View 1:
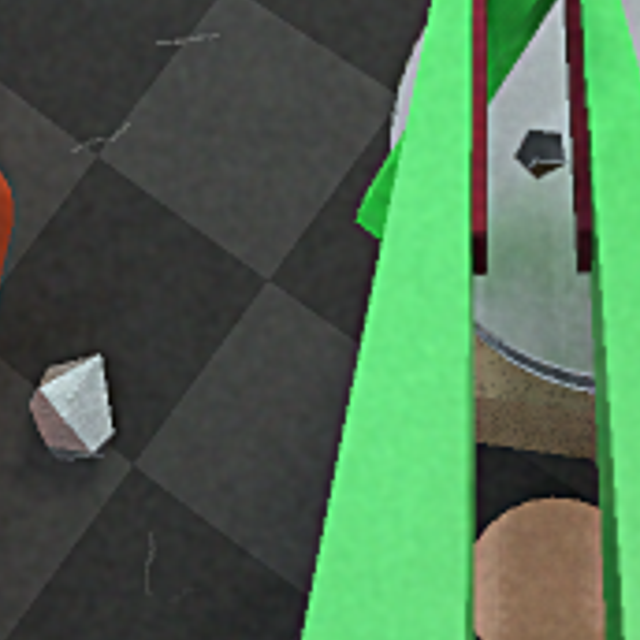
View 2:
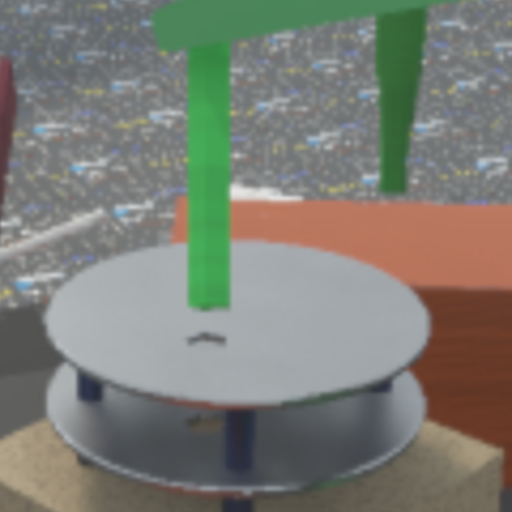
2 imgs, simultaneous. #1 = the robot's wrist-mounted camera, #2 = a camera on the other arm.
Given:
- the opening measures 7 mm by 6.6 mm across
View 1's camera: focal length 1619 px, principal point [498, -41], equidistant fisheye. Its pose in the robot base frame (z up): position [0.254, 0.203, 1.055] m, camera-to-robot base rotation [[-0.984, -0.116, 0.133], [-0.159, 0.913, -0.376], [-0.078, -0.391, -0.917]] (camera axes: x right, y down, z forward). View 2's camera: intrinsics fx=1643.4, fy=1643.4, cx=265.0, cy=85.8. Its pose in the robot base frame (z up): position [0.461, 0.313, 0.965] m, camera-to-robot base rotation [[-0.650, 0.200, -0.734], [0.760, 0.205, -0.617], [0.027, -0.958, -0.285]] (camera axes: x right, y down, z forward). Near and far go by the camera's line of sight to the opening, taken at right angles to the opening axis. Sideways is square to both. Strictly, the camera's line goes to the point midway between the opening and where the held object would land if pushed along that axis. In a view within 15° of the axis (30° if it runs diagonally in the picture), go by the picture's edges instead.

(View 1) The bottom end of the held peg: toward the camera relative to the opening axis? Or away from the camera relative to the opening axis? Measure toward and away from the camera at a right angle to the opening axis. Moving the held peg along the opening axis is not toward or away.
Toward

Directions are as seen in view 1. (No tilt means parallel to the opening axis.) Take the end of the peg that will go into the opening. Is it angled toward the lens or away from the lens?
Toward the lens

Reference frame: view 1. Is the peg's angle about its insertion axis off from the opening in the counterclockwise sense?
Yes.

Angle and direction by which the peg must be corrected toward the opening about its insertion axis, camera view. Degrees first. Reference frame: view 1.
10° clockwise

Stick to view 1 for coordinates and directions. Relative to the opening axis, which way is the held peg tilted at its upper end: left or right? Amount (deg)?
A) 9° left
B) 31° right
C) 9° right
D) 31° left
B

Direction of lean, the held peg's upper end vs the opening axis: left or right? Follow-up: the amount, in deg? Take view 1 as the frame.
Right, 31°

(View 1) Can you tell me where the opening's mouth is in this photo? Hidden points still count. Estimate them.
[541, 151]

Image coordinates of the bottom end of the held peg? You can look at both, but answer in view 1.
[381, 217]

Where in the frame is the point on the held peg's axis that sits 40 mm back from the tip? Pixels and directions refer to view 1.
[502, 24]

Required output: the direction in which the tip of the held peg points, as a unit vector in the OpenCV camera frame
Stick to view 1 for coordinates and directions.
[-0.37, 0.63, 0.68]

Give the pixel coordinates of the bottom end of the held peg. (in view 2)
[211, 307]

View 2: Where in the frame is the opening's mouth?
[207, 340]

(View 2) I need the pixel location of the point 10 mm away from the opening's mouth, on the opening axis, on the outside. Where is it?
[208, 285]

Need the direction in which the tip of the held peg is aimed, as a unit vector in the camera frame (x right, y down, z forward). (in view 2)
[0.01, 0.96, -0.28]

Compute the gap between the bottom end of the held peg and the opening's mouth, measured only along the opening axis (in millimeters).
16.4 mm

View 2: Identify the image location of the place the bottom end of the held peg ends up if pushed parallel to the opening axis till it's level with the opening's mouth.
[209, 405]

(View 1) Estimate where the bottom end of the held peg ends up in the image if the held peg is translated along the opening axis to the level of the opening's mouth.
[399, 246]
